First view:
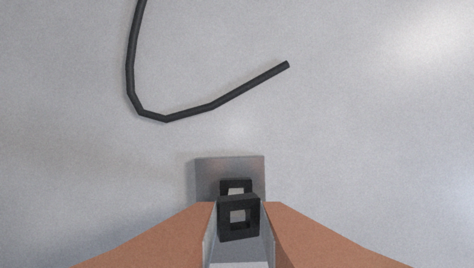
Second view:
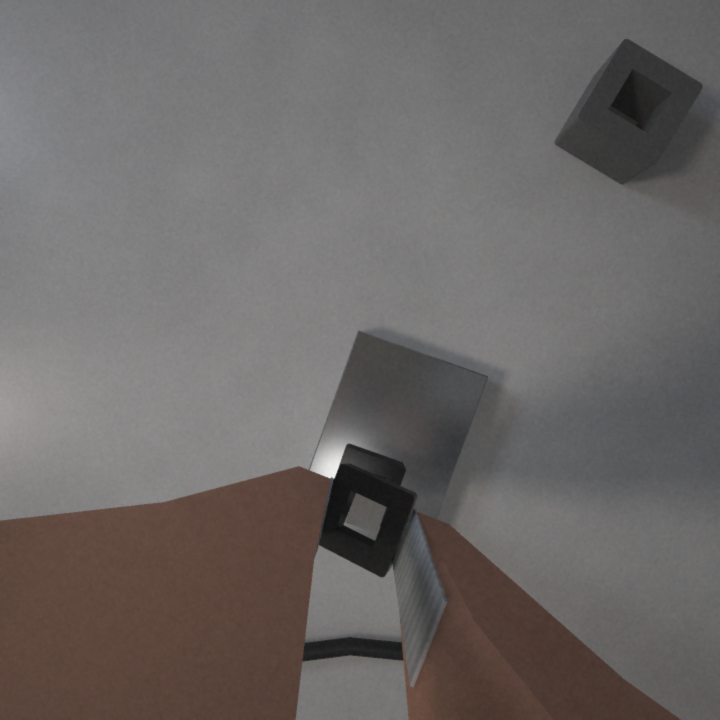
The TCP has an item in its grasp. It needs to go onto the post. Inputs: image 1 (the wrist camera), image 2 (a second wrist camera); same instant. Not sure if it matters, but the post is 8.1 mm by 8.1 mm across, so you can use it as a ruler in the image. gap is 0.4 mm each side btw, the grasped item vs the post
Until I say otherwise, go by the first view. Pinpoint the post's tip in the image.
(236, 208)
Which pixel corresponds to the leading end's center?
(236, 212)
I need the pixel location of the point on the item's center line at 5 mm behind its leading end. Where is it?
(239, 218)
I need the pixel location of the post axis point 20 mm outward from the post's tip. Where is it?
(235, 226)
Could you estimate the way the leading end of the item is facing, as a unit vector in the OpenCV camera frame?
[-0.29, -0.14, 0.95]
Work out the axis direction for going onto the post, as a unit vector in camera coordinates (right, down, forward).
[0.00, -0.02, 1.00]
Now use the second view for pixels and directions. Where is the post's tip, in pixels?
(366, 512)
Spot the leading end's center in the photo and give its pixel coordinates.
(367, 515)
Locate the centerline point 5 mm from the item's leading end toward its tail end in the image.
(363, 517)
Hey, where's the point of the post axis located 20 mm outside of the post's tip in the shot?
(367, 548)
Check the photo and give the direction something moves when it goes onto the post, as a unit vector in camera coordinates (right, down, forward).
[0.00, -0.01, 1.00]
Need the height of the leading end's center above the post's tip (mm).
4
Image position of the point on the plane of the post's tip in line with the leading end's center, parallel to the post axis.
(367, 509)
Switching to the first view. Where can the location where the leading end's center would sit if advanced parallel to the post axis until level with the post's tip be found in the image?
(236, 210)
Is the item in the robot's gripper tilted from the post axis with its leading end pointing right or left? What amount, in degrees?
17 deg left
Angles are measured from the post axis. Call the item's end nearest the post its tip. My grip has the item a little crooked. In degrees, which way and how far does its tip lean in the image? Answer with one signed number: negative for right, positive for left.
17°
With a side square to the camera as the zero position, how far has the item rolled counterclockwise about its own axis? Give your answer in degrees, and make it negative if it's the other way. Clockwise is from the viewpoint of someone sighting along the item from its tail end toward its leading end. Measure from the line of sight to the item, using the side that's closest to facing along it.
-29
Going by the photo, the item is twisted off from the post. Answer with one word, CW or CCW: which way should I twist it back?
CCW
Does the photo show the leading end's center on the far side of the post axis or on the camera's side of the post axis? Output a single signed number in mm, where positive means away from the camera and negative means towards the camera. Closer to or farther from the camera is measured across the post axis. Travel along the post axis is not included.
1
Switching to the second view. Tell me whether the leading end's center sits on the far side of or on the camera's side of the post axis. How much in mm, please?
1 mm to the camera's side
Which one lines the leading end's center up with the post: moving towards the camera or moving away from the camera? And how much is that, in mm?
1 mm away
